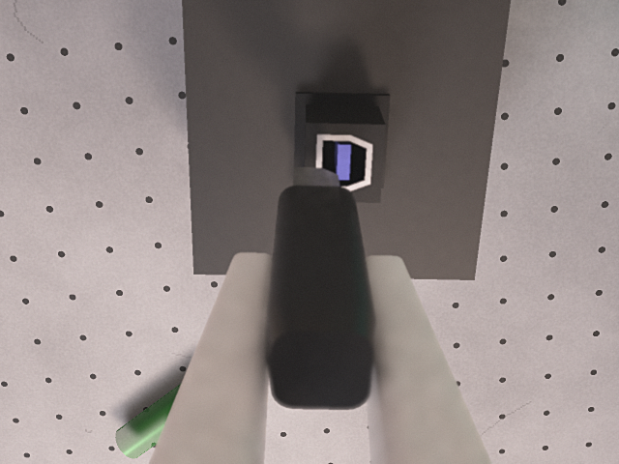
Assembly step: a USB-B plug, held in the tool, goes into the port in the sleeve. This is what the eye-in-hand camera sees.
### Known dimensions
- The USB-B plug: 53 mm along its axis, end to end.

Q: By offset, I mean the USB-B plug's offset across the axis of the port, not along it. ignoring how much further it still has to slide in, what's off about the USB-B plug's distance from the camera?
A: it's too far
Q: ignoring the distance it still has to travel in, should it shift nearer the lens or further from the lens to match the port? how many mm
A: nearer the lens, 2 mm
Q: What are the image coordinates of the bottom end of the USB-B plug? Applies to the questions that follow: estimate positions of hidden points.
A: x=315, y=190
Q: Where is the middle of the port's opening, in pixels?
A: x=343, y=163
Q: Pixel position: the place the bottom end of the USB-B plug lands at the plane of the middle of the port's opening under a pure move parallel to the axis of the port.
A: x=315, y=175
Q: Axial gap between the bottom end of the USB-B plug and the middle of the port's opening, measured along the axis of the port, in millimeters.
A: 8 mm
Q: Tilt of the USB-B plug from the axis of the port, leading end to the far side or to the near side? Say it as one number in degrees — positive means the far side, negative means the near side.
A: +0.5
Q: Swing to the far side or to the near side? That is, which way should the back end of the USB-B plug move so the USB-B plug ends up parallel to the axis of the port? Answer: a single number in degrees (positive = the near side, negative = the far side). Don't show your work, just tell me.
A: -0.5
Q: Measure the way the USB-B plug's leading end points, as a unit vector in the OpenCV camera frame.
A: [0.00, -0.39, 0.92]
